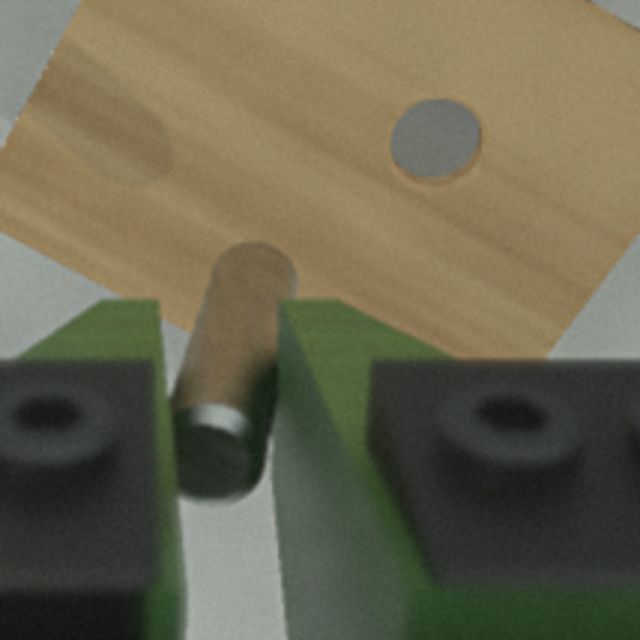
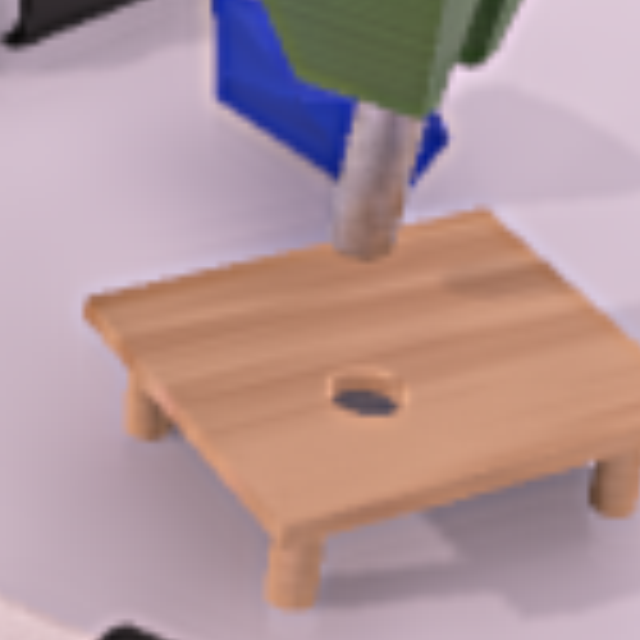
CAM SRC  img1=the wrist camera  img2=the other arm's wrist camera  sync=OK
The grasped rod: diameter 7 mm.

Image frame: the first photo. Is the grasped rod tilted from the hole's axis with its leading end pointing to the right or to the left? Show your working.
Leading end at x=254, y=279
30 mm back along its center line: x=214, y=439
If it were straight, that would be at x=255, y=465
The difference has a component of 36.2 px to the left
At about 15.76 px/mm, that's 36.2 / 15.76 = 2.3 mm
Its rear end leans asin(2.3 / 30) = 4° that way, so its leading end points to the right
Final answer: right

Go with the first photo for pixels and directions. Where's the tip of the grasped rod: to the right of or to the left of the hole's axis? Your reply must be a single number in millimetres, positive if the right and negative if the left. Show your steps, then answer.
Leading end at x=254, y=279, hole at x=436, y=144
Gap along the axis ≈ 5.4 mm
Pushed straight in, it lands at x=254, y=253
Its miss has a component of 196.5 px to the left
Scale that way ≈ 12.24 px/mm
Offset = 196.5 / 12.24 = 16.1 mm
Final answer: -16.1

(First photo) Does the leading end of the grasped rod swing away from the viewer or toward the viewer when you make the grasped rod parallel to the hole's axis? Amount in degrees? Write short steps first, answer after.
If it were straight, the grasped rod would be seen about 23° from end-on
It's seen about 20° from end-on
Its rear end leans 23 - 20 = 3° toward the viewer, so its leading end points away from the viewer
Final answer: toward, 3°

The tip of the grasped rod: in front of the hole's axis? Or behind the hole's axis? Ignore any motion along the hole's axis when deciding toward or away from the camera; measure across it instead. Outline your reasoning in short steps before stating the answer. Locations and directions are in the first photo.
The first photo: leading end at x=254, y=279, hole at x=436, y=144
The second photo: leading end at x=358, y=248, hole at x=367, y=391
Let g be the gap along the axis, d the offset away from the first photo's camera, and s the offset to the right in the first photo
s ≈ -16.0 mm
In the first photo it looks 5.3 mm out along the axis: 0.33 g + 0.93 d + 0.18 s = 5.3
In the second photo it looks 14.2 mm out along the axis: 0.82 g + 0.13 d - 0.55 s = 14.2
Solving: g = 5.5 mm, d = 6.8 mm
Final answer: behind
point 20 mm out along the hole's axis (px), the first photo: x=468, y=235
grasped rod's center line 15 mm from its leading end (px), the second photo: x=389, y=119
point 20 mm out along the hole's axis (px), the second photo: x=392, y=218
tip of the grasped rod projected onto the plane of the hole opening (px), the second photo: x=352, y=292
